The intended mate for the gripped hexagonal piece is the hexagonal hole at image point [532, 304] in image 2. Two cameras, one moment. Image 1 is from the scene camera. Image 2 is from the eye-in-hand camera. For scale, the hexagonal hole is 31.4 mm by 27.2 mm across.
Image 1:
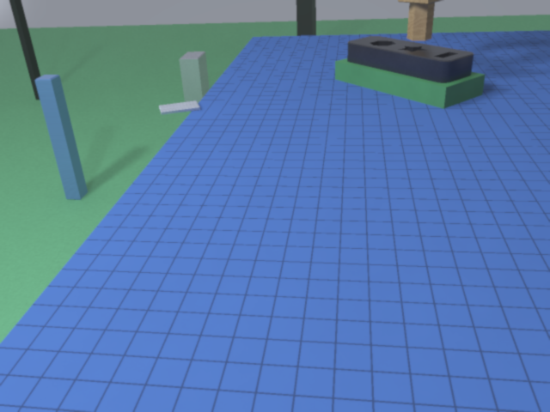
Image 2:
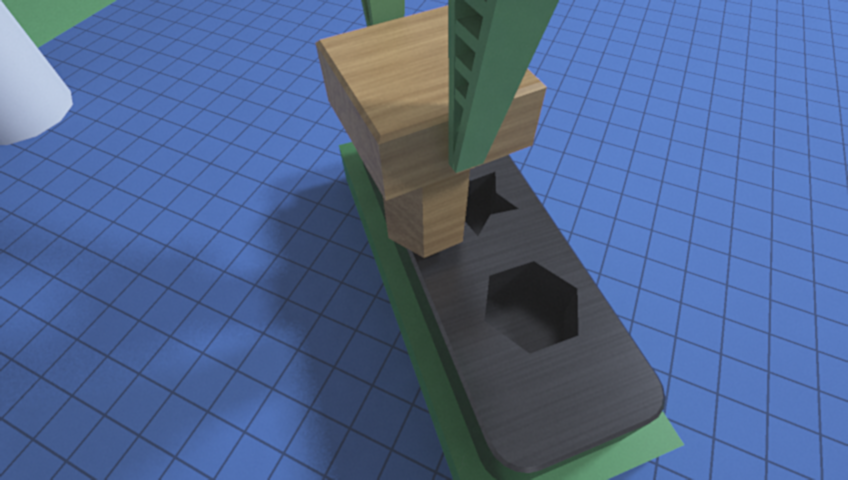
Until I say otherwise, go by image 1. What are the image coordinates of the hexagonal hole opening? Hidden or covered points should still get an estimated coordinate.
[382, 43]
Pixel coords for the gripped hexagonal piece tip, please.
[419, 38]
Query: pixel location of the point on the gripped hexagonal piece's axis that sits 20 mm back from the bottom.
[420, 20]
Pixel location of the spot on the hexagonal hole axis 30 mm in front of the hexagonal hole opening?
[384, 16]
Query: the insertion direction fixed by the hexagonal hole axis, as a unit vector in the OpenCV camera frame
[0.05, 0.88, 0.48]
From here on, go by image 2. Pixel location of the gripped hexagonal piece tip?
[426, 222]
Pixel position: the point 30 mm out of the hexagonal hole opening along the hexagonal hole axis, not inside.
[554, 248]
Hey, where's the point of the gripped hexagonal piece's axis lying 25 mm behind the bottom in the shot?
[426, 168]
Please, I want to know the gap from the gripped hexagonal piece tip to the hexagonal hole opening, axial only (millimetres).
6.6
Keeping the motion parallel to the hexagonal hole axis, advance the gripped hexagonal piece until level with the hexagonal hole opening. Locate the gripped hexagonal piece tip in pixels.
[427, 234]
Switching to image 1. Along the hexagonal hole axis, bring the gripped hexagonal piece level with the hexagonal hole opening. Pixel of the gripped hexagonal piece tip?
[418, 44]
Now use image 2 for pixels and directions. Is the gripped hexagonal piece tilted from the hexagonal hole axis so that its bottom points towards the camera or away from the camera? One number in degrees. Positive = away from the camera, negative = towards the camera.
0
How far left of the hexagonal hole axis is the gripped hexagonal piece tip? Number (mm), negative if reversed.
36.2
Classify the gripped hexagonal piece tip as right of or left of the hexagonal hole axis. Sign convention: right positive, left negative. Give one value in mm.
-36.2
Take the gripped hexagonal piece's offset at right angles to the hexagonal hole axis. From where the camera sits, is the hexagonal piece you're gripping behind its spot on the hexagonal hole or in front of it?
Behind
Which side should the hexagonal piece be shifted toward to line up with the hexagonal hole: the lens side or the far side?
the lens side
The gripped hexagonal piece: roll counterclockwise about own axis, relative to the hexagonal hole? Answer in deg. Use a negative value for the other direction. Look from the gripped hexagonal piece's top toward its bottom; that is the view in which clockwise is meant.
6
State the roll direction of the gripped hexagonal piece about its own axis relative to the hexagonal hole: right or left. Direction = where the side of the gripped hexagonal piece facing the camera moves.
Right
